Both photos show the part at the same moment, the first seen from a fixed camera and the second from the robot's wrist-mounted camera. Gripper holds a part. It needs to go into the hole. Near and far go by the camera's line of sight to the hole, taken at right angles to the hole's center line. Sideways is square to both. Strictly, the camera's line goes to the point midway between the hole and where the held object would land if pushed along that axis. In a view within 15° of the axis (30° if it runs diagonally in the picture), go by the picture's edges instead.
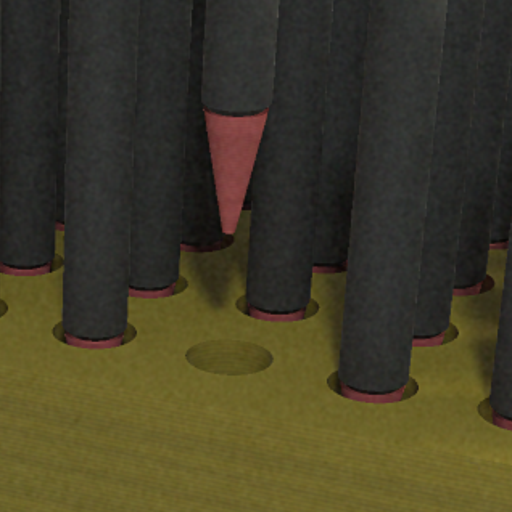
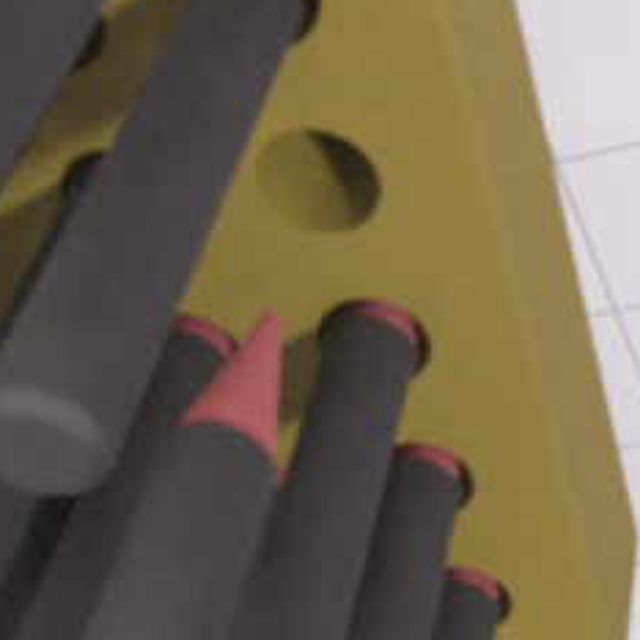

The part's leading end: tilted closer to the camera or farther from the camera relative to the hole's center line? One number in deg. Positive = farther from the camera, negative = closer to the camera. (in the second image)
-0.1
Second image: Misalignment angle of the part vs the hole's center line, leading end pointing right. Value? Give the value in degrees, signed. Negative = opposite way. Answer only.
0.1
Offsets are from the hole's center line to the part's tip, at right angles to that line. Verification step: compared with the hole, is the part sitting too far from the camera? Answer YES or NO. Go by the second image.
YES
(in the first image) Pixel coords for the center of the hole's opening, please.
[229, 357]
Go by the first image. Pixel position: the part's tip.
[228, 231]
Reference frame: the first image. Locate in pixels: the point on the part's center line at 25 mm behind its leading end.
[240, 38]
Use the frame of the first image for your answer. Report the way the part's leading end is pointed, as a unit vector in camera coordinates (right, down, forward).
[0.03, 0.89, 0.45]
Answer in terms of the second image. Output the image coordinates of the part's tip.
[272, 316]
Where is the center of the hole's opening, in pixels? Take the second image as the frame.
[318, 182]
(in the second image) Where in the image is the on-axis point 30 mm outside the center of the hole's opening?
[235, 413]
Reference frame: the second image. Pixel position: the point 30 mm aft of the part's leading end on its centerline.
[172, 594]
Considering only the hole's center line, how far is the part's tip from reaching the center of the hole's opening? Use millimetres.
17.0 mm
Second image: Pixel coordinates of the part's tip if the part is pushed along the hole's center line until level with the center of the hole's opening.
[316, 194]
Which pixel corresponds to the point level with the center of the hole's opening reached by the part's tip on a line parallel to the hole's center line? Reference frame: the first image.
[221, 353]
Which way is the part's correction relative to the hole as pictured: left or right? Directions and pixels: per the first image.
Right
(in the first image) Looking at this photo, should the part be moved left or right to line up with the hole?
It should be moved right.
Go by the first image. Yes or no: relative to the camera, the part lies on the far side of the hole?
Yes
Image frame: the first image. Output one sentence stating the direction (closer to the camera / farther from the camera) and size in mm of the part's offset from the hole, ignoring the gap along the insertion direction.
The part is 0.9 mm farther from the camera.
